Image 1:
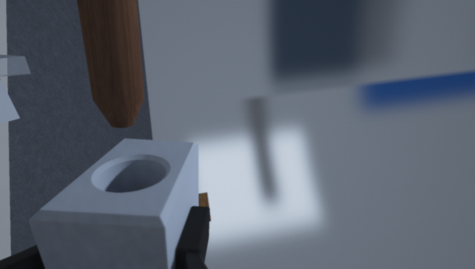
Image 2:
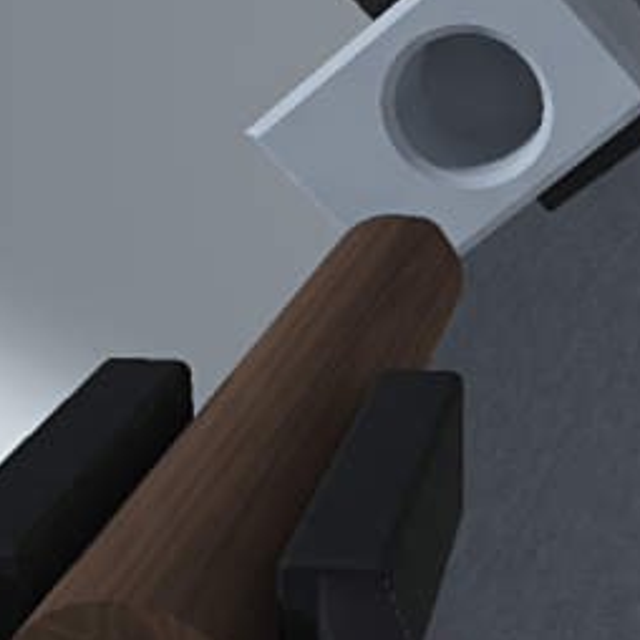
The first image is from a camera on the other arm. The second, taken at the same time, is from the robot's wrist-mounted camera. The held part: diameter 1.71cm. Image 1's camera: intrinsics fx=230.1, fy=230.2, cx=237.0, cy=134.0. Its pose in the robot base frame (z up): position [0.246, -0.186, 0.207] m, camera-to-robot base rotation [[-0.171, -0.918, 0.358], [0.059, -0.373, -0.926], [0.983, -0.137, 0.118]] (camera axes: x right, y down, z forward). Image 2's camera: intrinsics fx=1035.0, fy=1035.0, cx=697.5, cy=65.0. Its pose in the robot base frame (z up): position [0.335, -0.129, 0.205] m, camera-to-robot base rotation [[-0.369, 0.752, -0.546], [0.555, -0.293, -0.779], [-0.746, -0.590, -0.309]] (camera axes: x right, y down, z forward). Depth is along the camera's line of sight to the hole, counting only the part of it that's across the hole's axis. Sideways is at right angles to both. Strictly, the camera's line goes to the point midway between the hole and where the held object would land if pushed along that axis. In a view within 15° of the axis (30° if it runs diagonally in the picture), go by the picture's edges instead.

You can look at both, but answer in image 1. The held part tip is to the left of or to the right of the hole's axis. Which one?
Left
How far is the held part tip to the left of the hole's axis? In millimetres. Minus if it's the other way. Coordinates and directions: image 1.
1.5
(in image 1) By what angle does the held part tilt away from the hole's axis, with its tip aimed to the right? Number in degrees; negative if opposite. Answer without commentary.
-0.8
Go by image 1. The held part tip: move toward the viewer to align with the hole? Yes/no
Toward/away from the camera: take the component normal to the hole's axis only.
Yes
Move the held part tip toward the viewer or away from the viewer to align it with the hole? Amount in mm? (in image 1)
Toward, 16.9 mm
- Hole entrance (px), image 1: (133, 170)
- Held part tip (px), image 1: (122, 124)
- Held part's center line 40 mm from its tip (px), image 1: (109, 7)
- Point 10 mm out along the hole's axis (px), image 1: (129, 144)
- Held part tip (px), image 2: (417, 243)
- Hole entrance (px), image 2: (467, 108)
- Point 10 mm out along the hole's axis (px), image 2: (452, 129)
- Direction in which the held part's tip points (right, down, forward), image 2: [0.00, -0.24, 0.97]
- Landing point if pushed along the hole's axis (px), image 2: (436, 212)
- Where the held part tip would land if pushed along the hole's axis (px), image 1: (126, 150)
